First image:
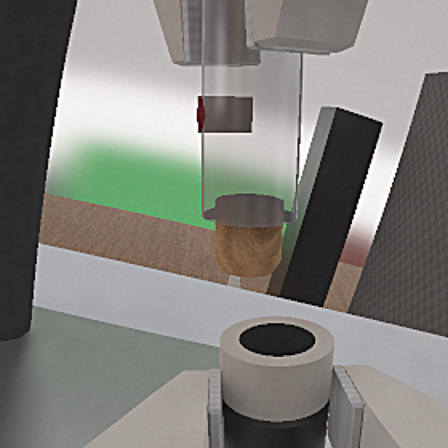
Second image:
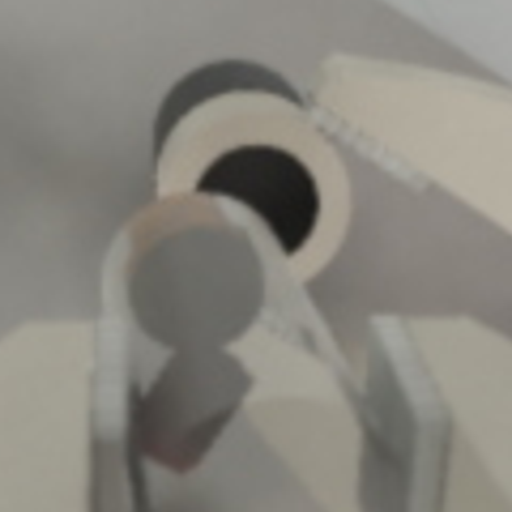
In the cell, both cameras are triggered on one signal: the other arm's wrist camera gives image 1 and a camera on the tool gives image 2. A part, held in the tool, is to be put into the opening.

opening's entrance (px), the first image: [277, 338]
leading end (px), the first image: [247, 267]
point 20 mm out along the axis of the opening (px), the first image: [278, 242]
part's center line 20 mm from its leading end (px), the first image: [250, 171]
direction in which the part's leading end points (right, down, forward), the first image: [-0.01, 0.91, 0.41]
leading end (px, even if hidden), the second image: [182, 245]
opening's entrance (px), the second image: [256, 206]
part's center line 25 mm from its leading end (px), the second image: [211, 332]
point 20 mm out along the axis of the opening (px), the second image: [275, 262]
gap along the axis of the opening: 12.8 mm
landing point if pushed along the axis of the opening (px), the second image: [177, 211]
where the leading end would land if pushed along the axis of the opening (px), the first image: [248, 323]
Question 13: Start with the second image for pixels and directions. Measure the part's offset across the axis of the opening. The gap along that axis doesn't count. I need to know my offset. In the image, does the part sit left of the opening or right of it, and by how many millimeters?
Left of it, 9.4 mm
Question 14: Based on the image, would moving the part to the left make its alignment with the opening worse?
Yes
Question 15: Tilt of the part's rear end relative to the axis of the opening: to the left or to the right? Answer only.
right
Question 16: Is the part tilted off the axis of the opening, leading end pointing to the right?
no
